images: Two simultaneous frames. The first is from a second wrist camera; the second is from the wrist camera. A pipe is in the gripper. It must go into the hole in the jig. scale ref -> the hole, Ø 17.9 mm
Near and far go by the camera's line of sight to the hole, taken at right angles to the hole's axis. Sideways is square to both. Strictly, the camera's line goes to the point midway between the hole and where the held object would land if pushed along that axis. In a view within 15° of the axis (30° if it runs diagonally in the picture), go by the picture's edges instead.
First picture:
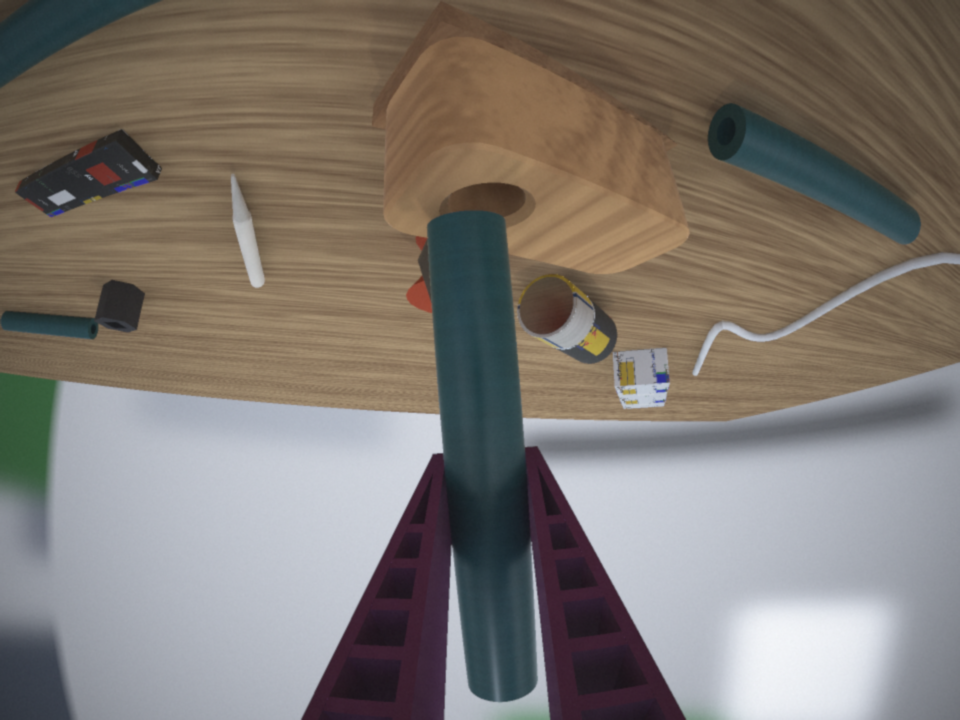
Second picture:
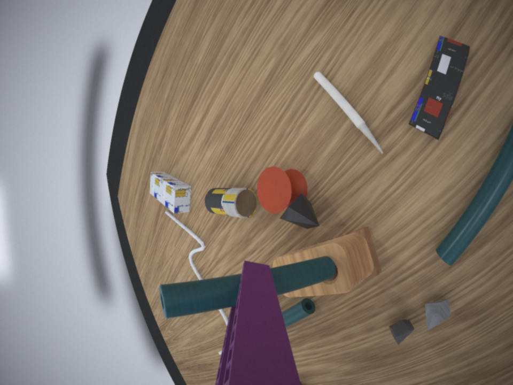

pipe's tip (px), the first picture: [466, 224]
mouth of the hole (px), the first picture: [487, 209]
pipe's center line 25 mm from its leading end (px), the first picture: [474, 335]
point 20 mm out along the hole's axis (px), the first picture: [495, 290]
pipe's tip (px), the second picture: [326, 267]
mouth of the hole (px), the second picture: [326, 270]
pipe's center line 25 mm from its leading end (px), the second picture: [299, 275]
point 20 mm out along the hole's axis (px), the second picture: [308, 280]
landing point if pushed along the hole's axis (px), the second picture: [329, 266]
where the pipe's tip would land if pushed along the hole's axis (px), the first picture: [465, 211]
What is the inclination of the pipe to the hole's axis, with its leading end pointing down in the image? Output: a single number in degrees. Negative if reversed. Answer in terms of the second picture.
9
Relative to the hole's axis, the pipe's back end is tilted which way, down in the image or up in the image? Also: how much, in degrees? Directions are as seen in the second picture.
9° up
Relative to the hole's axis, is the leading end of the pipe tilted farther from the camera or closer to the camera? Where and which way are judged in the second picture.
closer
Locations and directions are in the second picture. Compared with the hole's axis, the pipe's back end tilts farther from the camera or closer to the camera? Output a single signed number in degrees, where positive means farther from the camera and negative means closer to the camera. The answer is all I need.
3
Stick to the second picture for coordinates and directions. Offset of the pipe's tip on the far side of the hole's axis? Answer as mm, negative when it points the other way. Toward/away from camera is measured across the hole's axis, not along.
-4.7
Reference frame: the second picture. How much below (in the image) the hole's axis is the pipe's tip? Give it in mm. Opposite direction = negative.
-1.9
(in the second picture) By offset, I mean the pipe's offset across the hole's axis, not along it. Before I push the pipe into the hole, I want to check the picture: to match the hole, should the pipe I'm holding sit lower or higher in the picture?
lower
